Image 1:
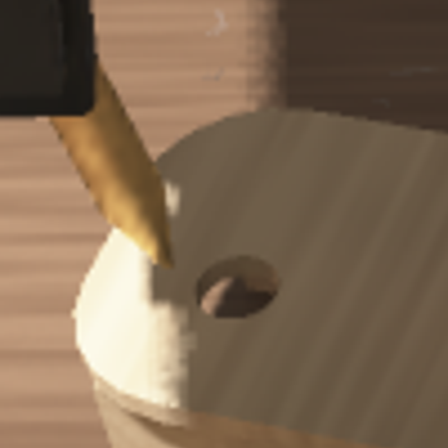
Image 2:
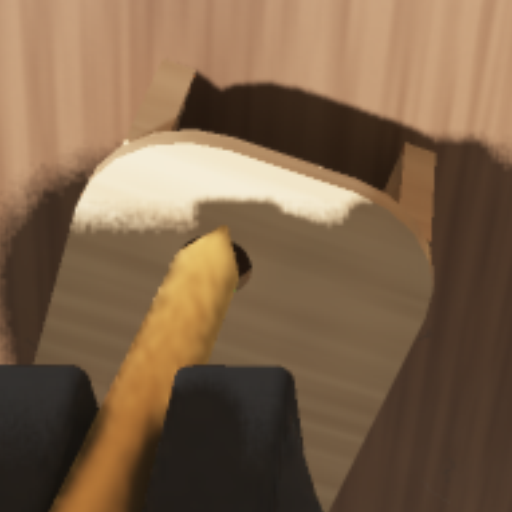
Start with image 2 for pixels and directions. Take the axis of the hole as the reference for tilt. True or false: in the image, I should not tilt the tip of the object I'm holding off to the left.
False
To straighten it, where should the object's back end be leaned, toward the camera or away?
It should be leaned away from the camera.
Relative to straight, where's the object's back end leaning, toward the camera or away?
It's leaning toward the camera.
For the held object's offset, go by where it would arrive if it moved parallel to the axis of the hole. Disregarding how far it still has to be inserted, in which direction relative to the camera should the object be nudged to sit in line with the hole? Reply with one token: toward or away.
away
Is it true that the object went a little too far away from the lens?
No
